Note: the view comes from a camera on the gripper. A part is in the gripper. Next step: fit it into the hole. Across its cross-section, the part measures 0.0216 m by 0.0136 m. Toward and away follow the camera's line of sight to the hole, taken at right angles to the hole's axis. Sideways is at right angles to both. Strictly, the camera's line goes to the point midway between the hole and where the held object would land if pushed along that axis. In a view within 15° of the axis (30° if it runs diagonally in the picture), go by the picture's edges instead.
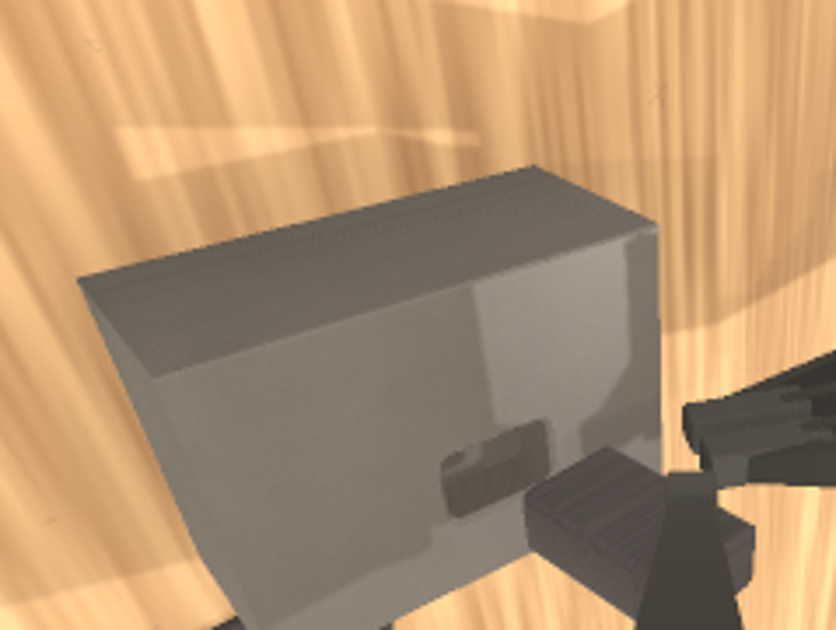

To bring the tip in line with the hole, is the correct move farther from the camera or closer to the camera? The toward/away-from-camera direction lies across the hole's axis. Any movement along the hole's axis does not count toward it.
closer
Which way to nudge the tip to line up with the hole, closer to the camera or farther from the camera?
closer
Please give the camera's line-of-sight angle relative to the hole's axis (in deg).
43°
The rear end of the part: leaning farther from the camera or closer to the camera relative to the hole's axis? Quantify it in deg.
farther, 4°
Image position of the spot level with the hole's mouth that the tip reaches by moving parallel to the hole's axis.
(534, 466)
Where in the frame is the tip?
(572, 497)
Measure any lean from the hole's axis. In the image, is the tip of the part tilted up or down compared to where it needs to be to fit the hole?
down
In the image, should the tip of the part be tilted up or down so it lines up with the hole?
up
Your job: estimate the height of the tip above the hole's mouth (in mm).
13 mm
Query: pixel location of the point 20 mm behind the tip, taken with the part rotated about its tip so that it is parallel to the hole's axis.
(640, 553)
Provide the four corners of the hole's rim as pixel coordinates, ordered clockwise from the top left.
(441, 462), (547, 419), (554, 479), (454, 525)
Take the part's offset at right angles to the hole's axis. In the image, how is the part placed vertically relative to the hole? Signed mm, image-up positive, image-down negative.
+5 mm
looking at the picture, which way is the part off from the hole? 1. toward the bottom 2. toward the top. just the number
2
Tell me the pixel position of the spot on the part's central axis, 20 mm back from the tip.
(651, 546)
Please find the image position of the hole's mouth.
(501, 471)
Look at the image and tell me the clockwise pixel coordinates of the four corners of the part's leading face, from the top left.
(520, 493), (613, 441), (617, 501), (529, 554)
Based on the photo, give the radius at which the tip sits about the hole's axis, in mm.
7 mm
